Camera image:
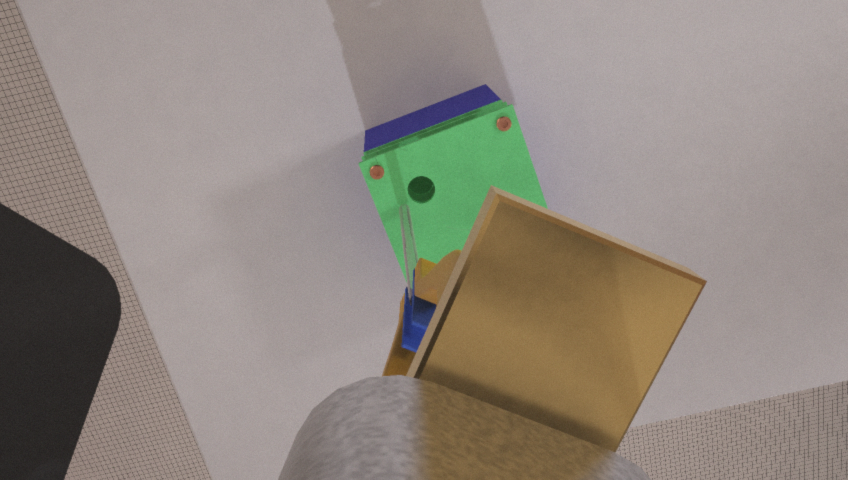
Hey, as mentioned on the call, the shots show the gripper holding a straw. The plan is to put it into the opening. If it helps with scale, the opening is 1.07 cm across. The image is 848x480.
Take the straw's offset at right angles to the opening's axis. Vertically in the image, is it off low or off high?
Low
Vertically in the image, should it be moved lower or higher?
Higher
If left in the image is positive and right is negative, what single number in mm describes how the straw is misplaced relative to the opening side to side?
+6.6 mm
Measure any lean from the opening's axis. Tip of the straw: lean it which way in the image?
Right
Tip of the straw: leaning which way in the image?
Left
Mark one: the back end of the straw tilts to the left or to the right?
right
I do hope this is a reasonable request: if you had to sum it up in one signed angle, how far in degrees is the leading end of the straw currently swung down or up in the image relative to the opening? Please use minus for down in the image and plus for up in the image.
+4°
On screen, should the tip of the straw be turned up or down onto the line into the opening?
down
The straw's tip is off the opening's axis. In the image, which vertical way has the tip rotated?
Up
